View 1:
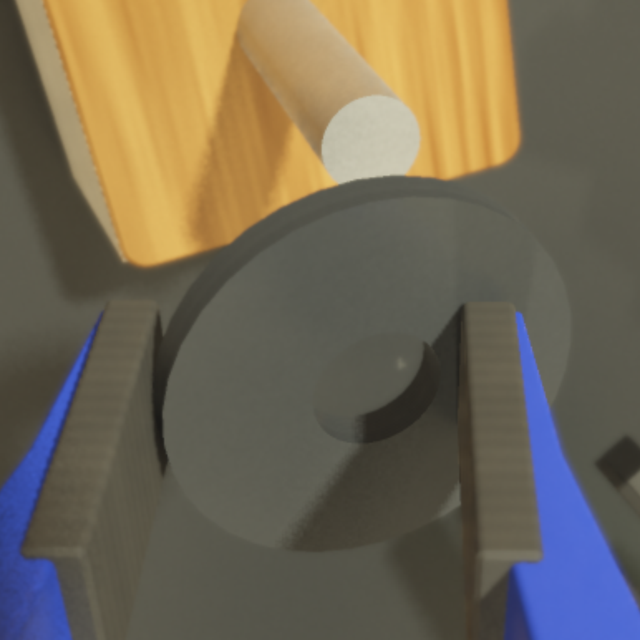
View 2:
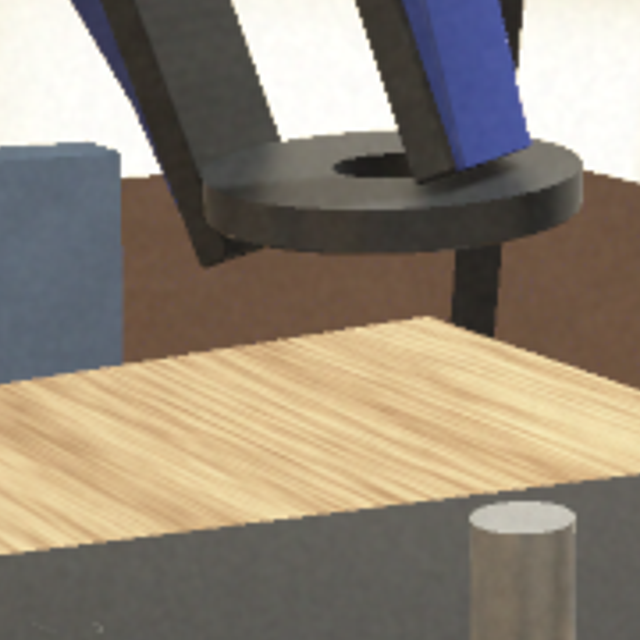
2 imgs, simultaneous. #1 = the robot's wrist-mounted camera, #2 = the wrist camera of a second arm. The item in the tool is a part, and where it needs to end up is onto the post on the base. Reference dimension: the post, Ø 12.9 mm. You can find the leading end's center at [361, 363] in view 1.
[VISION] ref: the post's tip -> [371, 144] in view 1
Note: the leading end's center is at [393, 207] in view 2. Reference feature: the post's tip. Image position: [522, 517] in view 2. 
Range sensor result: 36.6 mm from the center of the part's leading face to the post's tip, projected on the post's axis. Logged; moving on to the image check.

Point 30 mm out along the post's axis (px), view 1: [457, 252]
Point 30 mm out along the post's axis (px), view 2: [521, 265]
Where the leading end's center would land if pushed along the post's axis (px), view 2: [403, 515]
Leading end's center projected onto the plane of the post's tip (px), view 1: [275, 211]
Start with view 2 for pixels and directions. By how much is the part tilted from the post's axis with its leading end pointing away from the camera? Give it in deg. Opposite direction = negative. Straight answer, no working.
5
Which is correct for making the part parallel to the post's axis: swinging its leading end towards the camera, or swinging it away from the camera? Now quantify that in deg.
5° towards
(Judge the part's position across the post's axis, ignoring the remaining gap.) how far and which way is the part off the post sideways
15 mm left
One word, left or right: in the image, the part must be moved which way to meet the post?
right
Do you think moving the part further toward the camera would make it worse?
No
